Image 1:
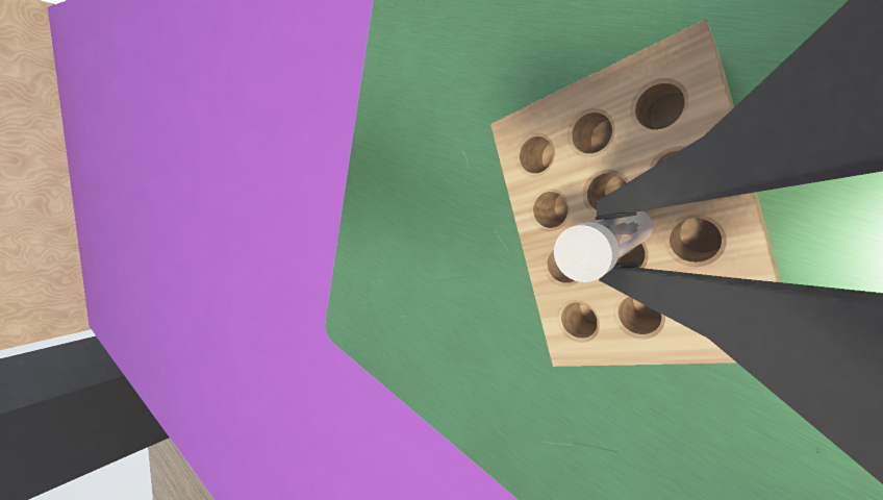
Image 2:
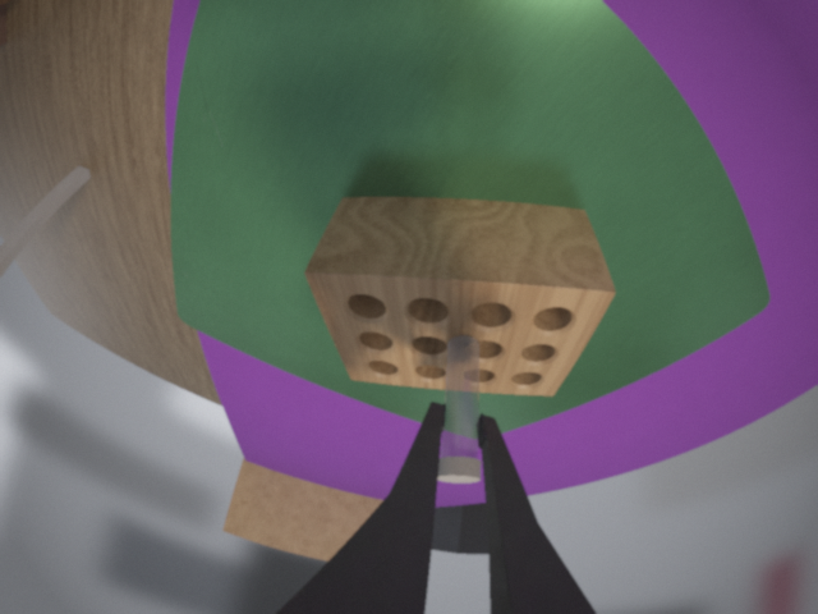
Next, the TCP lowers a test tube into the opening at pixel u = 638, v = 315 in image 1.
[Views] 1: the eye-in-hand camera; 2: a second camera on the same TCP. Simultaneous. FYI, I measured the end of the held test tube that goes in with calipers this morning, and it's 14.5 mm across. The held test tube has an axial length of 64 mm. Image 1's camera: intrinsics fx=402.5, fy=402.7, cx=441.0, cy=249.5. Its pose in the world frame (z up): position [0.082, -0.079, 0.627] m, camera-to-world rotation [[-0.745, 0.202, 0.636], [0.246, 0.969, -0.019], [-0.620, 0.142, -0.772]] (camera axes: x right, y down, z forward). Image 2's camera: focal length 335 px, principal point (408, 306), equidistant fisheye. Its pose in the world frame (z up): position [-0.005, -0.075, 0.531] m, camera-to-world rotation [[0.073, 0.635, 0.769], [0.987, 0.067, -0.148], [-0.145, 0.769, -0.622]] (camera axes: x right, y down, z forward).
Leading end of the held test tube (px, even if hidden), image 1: (634, 226)
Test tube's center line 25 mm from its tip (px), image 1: (617, 234)
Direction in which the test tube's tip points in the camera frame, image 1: [0.62, -0.18, 0.77]
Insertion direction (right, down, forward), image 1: [0.62, -0.14, 0.77]
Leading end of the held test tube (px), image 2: (463, 342)
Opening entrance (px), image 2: (538, 355)
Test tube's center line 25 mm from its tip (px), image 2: (462, 391)
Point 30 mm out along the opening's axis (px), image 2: (541, 411)
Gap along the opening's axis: 0.4 mm
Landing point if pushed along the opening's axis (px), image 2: (463, 342)
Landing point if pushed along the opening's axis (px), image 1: (634, 226)

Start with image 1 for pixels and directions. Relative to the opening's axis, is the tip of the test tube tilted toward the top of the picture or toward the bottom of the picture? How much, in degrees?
2° up

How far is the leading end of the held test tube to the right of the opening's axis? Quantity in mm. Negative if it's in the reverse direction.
-4.6

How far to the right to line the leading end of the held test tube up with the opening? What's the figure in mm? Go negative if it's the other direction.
4.6

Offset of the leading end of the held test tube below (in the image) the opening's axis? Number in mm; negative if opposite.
-38.8

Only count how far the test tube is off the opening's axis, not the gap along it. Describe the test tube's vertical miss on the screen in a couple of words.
Too far up

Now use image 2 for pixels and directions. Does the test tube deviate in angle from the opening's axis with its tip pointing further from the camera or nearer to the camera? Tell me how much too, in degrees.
1° nearer

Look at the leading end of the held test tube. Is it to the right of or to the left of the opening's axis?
Left

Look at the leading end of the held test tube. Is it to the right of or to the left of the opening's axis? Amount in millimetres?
36.5 mm left
